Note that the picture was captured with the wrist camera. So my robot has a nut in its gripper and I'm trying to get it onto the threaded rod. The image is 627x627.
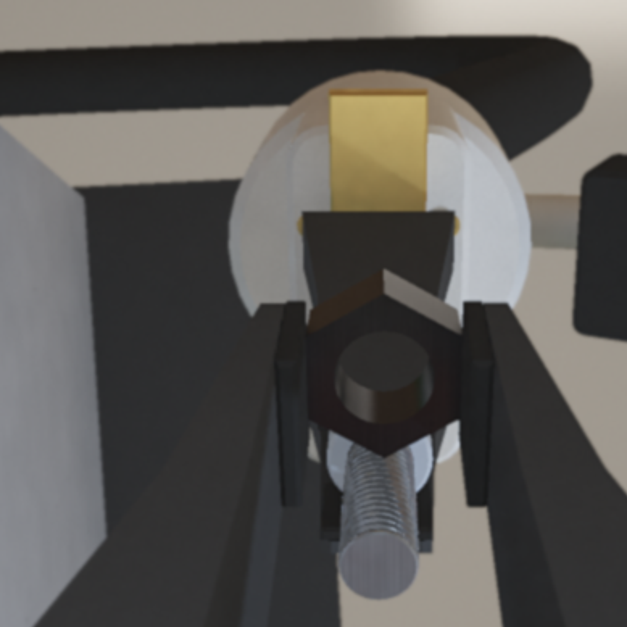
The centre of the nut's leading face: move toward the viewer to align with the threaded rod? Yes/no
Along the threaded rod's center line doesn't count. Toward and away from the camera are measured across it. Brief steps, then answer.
Leading end at (383, 348), threaded rod at (378, 567)
Gap along the axis ≈ 1.3 mm
Pushed straight on, it lands at (383, 344)
Its miss has a component of 222.9 px toward the viewer
Scale that way ≈ 7.76 px/mm
Offset = 222.9 / 7.76 = 28.7 mm
Final answer: no
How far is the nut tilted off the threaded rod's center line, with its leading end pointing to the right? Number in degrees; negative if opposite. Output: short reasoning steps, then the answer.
Leading end at (383, 348)
10 mm back along its center line: (384, 384)
If it were straight, that would be at (383, 383)
The difference has a component of 0.8 px to the right
At about 9.82 px/mm, that's 0.8 / 9.82 = 0.1 mm
Its rear end leans asin(0.1 / 10) = 1° that way, so its leading end points to the left
Final answer: -1
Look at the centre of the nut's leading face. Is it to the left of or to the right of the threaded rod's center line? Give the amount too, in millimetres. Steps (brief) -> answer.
Leading end at (383, 348), threaded rod at (378, 567)
Gap along the axis ≈ 1.3 mm
Pushed straight on, it lands at (383, 344)
Its miss has a component of 3.7 px to the right
Scale that way ≈ 8.63 px/mm
Offset = 3.7 / 8.63 = 0.4 mm
Final answer: right, 0.4 mm
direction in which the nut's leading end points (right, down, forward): [0.01, -0.38, 0.92]
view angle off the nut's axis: 21 deg
